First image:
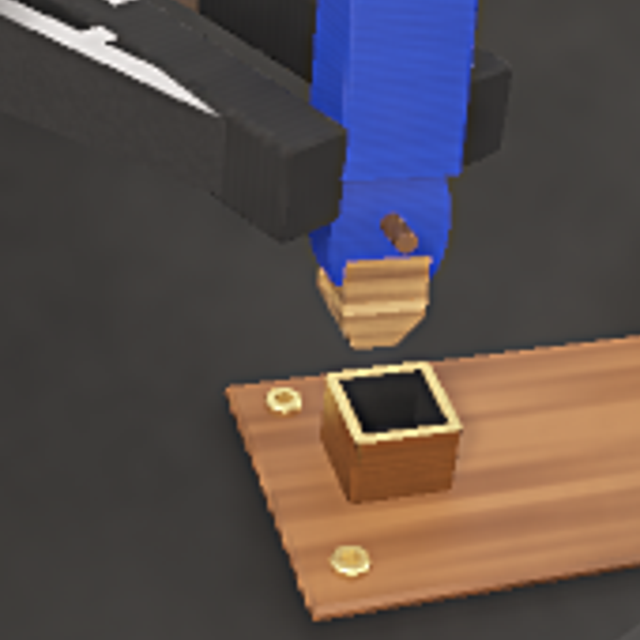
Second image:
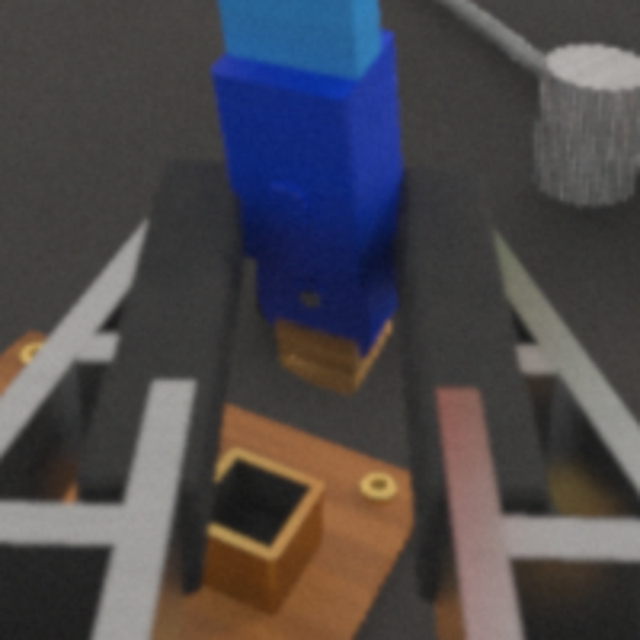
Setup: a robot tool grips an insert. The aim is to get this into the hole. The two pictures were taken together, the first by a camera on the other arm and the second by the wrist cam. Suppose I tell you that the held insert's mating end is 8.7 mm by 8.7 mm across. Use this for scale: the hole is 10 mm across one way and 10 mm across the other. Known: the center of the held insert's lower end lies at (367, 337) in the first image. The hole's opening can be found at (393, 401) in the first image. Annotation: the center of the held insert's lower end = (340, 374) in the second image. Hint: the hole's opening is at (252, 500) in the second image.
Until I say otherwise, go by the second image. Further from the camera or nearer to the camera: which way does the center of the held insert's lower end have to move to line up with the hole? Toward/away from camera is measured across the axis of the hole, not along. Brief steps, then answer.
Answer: The second image: tip at (340, 374), hole at (252, 500)
The first image: tip at (367, 337), hole at (393, 401)
Let g be the gap along the axis, d the offset away from the second image's camera, and s the offset to the right in the second image
s ≈ 9.3 mm
In the second image it looks 12.6 mm out along the axis: 0.69 g + 0.72 d - 0.04 s = 12.6
In the first image it looks 6.2 mm out along the axis: 0.79 g - 0.4 d - 0.47 s = 6.2
Solving: g = 15.2 mm, d = 3.5 mm
Answer: nearer
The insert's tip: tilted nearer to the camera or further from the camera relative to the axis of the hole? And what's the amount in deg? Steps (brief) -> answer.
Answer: If it were straight, the insert would be seen about 50° from end-on
It's seen about 42° from end-on
Its rear end leans 50 - 42 = 8° nearer to the camera, so its tip points further from the camera
Answer: further, 8°
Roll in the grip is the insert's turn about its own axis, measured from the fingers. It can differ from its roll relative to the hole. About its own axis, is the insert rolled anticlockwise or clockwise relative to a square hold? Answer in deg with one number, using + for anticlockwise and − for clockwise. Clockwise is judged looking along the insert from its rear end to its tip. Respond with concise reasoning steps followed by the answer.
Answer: Across its tip, its midline runs from (321, 368) to (358, 380)
Square in the fingers, that would run from (319, 375) to (360, 373)
So it's rolled about 25° clockwise
Answer: -25
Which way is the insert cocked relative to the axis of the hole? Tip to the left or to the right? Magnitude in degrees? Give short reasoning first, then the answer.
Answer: Tip at (340, 374)
30 mm back along its center line: (315, 156)
If it were straight, that would be at (349, 131)
The difference has a component of 35.0 px to the left
At about 10.53 px/mm, that's 35.0 / 10.53 = 3.3 mm
Its rear end leans asin(3.3 / 30) = 6° that way, so its tip points to the right
Answer: right, 6°
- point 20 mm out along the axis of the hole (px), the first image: (412, 252)
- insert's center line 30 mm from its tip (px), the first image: (391, 64)
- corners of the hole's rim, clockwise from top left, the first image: (337, 379), (421, 368), (449, 423), (363, 435)
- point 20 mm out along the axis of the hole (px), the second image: (252, 358)
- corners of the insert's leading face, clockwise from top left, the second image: (330, 354), (367, 365), (350, 395), (312, 383)
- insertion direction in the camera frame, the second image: [-0.02, 0.89, 0.45]
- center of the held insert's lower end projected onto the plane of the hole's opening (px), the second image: (335, 478)
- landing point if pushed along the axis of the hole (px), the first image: (354, 451)
